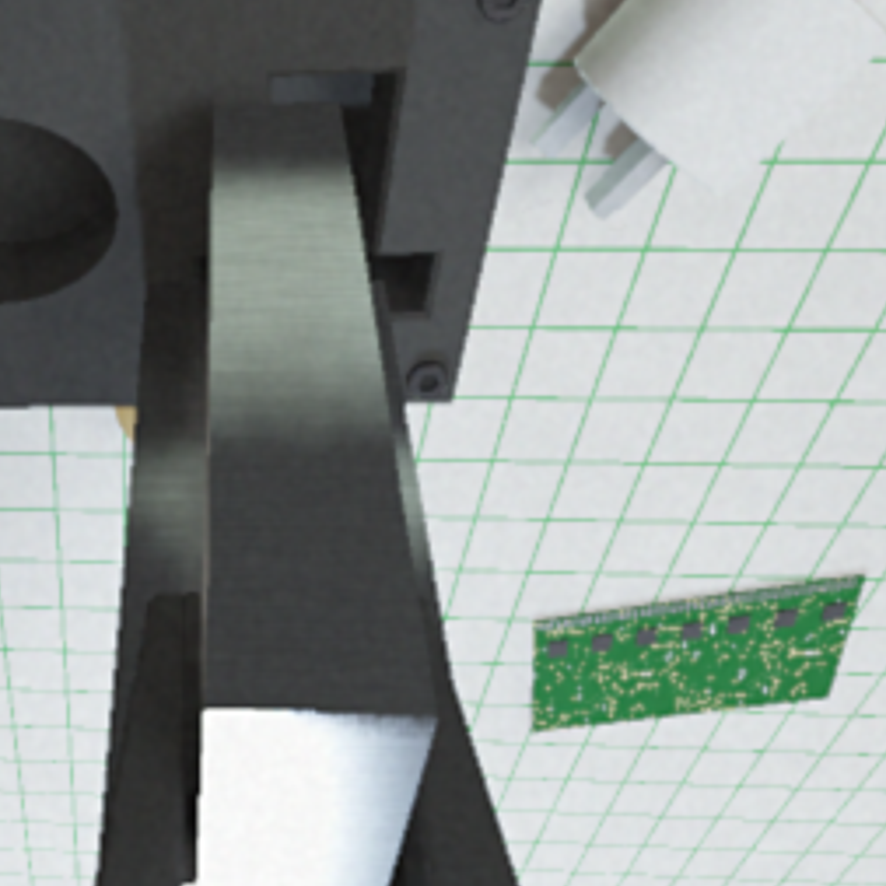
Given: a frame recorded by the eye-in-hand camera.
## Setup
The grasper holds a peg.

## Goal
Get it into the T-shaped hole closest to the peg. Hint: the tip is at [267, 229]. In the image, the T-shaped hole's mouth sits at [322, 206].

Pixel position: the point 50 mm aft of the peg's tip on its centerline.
[277, 435]

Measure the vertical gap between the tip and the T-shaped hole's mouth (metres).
0.0063 m

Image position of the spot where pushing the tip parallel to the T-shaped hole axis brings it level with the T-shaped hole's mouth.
[265, 210]

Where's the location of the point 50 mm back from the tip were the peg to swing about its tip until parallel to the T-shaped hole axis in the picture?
[287, 421]

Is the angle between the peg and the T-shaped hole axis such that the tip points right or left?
Right

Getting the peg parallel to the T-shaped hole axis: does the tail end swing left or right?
Right

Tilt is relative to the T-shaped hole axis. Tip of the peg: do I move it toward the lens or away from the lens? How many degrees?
Away from the lens, 2°

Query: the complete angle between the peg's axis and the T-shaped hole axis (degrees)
3 deg
